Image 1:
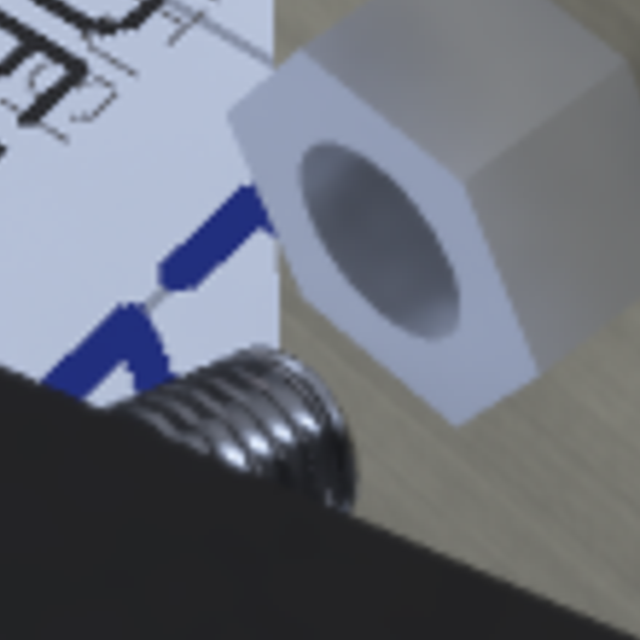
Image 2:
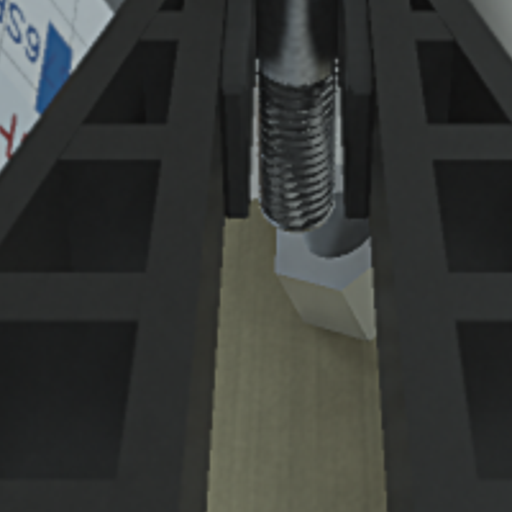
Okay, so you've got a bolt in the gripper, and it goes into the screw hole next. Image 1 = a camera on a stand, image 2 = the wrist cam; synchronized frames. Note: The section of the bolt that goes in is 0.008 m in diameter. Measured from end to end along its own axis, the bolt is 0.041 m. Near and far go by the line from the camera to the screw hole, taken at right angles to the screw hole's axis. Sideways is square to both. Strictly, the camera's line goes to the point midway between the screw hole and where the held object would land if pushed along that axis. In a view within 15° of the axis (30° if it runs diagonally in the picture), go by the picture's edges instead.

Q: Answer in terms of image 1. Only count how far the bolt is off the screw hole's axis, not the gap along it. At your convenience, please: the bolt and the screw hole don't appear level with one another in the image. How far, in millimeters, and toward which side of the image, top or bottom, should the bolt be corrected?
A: Toward the top, 4 mm
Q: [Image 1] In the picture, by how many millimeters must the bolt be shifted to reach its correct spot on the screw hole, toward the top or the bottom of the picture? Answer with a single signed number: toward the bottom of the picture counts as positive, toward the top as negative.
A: -4 mm
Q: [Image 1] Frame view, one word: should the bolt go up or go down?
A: up
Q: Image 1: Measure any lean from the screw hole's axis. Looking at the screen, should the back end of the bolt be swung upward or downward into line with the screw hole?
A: downward
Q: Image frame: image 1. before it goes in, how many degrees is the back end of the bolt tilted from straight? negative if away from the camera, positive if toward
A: +18.8°
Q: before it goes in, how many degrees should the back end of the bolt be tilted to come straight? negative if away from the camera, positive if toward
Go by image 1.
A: -18.8°
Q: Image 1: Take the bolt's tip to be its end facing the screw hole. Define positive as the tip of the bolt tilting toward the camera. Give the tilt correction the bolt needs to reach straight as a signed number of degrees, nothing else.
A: 18.8
